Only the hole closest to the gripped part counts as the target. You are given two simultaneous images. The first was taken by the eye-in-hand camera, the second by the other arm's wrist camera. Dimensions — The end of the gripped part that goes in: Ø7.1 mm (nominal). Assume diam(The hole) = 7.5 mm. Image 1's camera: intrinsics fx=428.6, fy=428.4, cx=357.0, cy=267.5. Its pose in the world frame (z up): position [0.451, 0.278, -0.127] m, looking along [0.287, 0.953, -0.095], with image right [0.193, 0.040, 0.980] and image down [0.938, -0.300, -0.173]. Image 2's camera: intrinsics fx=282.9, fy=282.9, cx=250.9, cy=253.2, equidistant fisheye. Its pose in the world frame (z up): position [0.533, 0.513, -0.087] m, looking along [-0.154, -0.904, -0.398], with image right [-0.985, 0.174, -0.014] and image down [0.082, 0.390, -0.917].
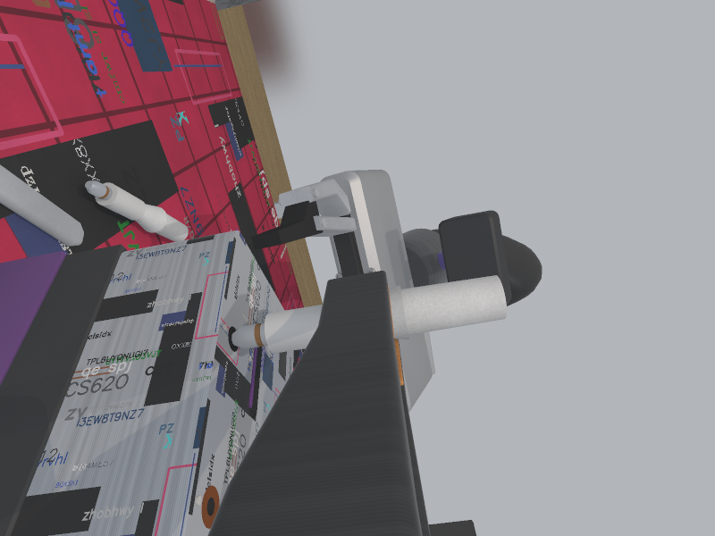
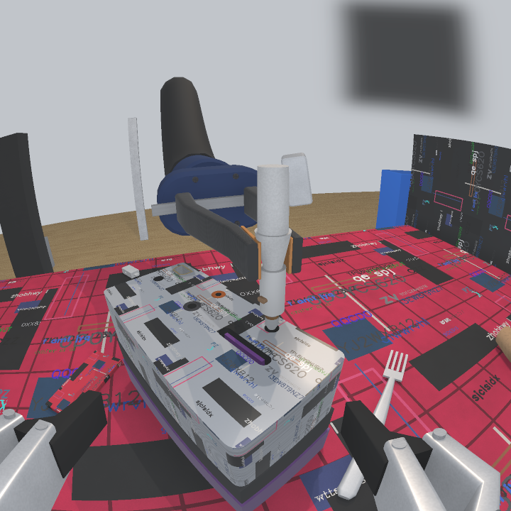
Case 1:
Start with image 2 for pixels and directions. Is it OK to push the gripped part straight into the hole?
Yes. It's lined up and straight, so push it straight in.
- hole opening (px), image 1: [233, 338]
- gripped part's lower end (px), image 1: [234, 339]
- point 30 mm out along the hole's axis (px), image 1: [326, 323]
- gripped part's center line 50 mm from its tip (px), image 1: [391, 314]
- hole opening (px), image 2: [271, 327]
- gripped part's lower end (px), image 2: [271, 327]
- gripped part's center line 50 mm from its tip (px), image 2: [273, 239]
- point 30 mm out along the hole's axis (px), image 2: [273, 278]
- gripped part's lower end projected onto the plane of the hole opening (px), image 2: [271, 328]
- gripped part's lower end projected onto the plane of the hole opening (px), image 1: [233, 339]
